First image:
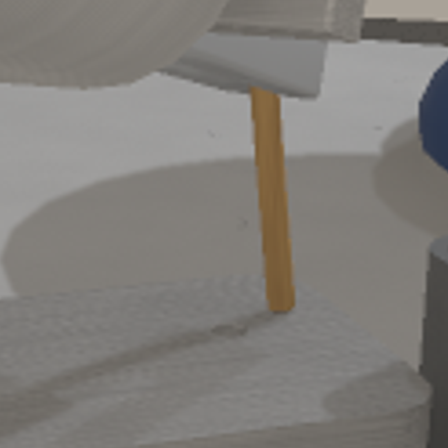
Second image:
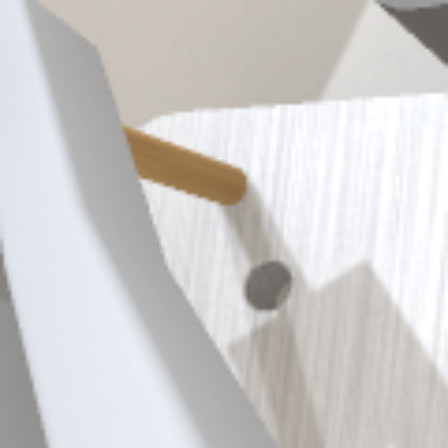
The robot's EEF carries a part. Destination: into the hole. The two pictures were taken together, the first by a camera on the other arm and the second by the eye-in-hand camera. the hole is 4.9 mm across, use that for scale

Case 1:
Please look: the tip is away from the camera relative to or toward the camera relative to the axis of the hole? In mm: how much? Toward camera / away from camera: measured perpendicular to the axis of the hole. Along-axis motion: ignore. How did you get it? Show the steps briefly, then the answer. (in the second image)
The second image: tip at (231, 186), hole at (267, 285)
The first image: tip at (281, 308), hole at (229, 330)
Let g be the gap along the axis, d the offset away from the second image's camera, and s the offset downward in the second image
s ≈ -6.5 mm
In the second image it looks 7.9 mm out along the axis: 0.51 g + 0.86 d + 0.03 s = 7.9
In the first image it looks 3.4 mm out along the axis: 0.93 g + 0.36 d + 0.03 s = 3.4
Solving: g = 0.3 mm, d = 9.2 mm
So: Away, 9.2 mm
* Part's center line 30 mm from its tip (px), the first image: (265, 107)
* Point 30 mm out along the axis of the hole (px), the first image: (237, 123)
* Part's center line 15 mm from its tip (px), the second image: (147, 157)
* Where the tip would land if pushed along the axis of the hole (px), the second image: (233, 187)
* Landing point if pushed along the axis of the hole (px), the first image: (281, 310)

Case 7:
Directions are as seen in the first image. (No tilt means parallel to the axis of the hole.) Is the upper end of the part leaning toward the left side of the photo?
Yes

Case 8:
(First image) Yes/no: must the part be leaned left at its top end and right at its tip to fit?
no
